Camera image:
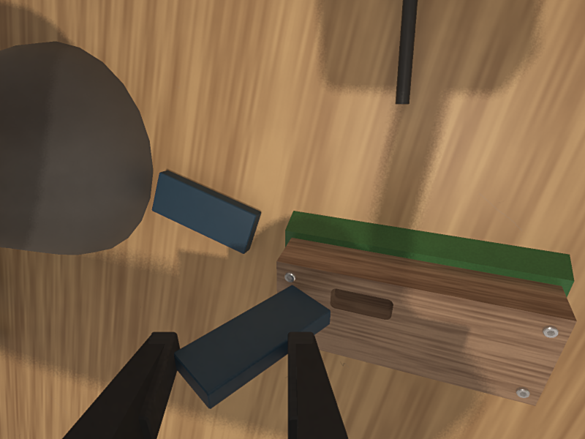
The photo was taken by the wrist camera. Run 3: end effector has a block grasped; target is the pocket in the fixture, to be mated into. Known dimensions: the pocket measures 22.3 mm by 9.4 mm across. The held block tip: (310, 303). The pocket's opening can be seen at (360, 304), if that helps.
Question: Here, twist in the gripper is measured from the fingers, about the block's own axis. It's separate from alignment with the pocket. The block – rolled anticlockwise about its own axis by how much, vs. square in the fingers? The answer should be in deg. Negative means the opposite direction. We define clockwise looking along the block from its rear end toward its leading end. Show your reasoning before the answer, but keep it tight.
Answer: Across its leading end, its midline runs from (291, 290) to (331, 317)
Square in the fingers, that would run from (291, 291) to (331, 317)
So it's rolled about 1° clockwise
Final answer: -1
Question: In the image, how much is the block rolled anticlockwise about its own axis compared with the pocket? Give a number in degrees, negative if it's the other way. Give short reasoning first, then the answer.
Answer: Across its leading end, its midline runs from (291, 290) to (331, 317)
Matched to the pocket, that would run from (291, 290) to (331, 317)
So it's rolled about 0°
Final answer: 0
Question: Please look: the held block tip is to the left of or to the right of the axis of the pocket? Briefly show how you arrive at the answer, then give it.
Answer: Leading end at (310, 303), pocket at (360, 304)
Gap along the axis ≈ 6.0 mm
Pushed straight in, it lands at (315, 293)
Its miss has a component of 46.7 px to the left
Scale that way ≈ 2.78 px/mm
Offset = 46.7 / 2.78 = 16.8 mm
Final answer: Left
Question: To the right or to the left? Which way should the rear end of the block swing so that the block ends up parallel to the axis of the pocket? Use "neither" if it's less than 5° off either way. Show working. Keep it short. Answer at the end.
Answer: Leading end at (310, 303)
30 mm back along its center line: (243, 346)
If it were straight, that would be at (282, 368)
The difference has a component of 45.9 px to the left
At about 3.27 px/mm, that's 45.9 / 3.27 = 14.0 mm
Its rear end leans asin(14.0 / 30) = 28° that way, so its leading end points to the right
Final answer: Right
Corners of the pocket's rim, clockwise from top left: (331, 287), (394, 300), (390, 321), (329, 307)
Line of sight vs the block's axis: 56°
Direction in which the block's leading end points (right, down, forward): [0.73, -0.32, 0.60]
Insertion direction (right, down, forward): [0.32, -0.47, 0.82]
